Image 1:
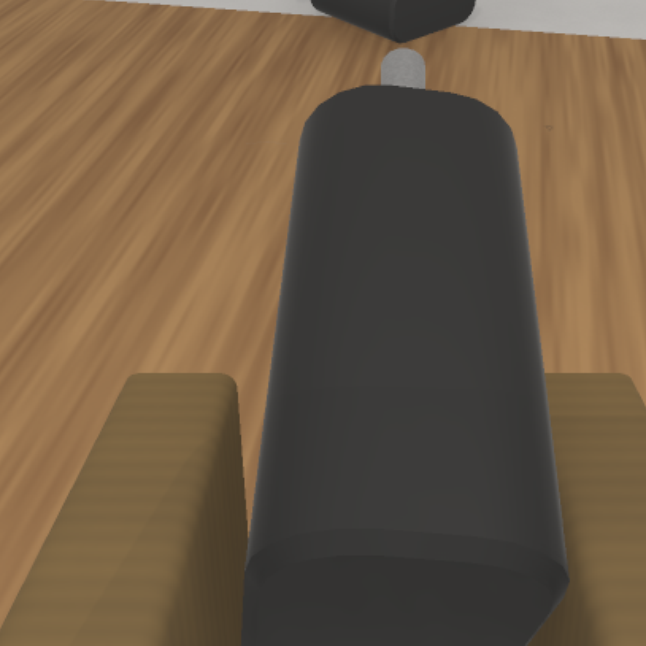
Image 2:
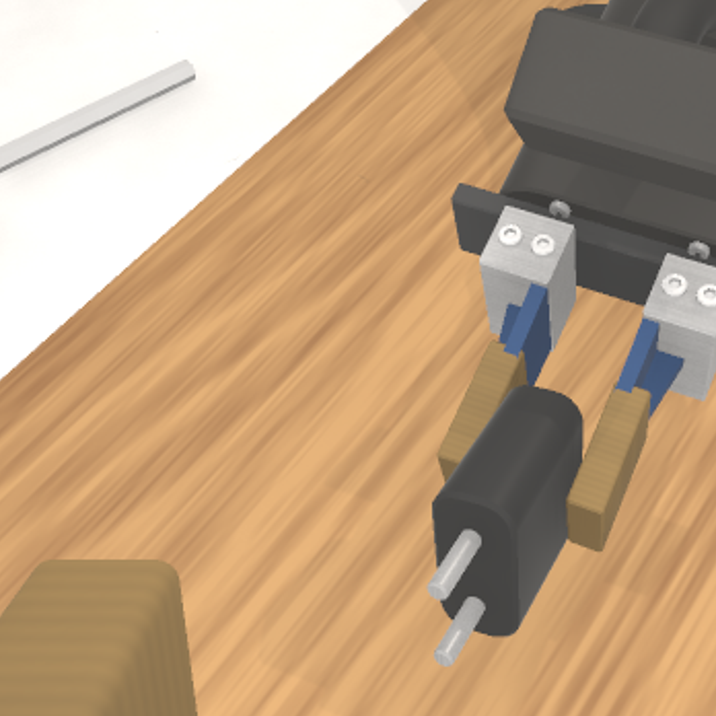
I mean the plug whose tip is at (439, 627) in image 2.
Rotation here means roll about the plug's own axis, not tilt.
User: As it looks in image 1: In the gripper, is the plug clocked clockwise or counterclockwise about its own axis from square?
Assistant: clockwise

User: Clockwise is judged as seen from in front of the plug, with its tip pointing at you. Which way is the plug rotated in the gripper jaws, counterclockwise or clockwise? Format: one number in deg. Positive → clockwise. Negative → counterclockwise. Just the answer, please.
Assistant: -7.6

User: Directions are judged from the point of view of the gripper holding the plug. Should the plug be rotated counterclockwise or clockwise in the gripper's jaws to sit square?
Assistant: counterclockwise
